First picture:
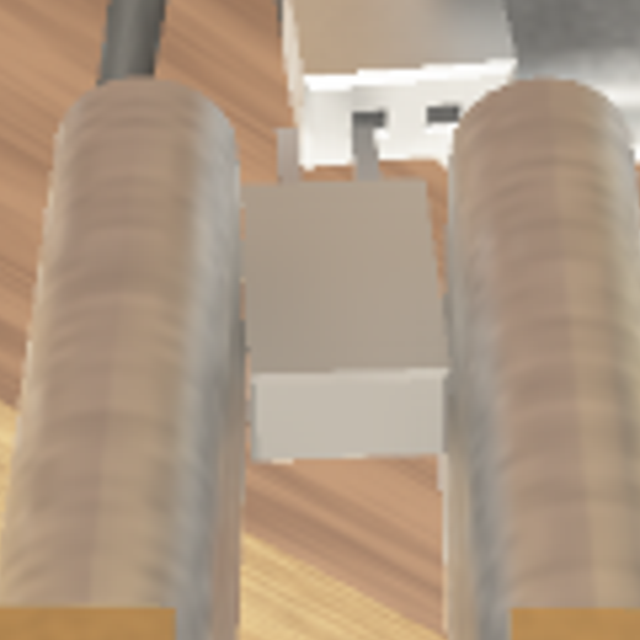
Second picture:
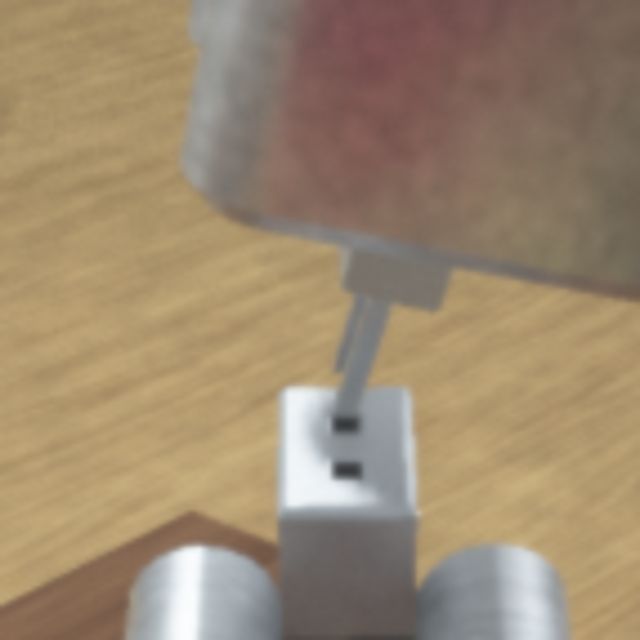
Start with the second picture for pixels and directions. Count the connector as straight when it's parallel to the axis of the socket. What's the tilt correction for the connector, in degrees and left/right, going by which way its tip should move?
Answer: 16° right

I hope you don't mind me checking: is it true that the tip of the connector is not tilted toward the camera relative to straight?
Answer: No

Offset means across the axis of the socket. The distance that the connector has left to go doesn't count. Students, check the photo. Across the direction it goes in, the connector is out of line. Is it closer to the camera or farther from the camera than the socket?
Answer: Farther
